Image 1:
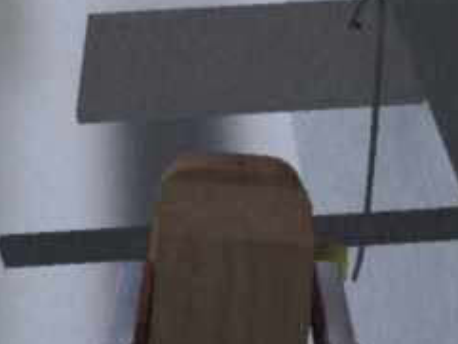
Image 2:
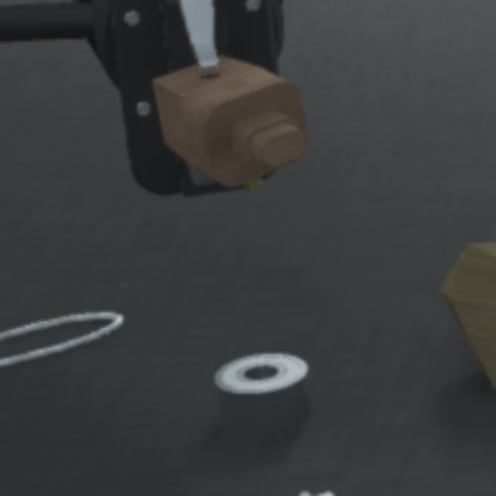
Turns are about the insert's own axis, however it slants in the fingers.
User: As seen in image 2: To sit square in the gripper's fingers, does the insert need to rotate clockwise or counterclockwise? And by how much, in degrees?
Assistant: Clockwise, 5°
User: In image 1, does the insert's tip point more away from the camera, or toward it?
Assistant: Away
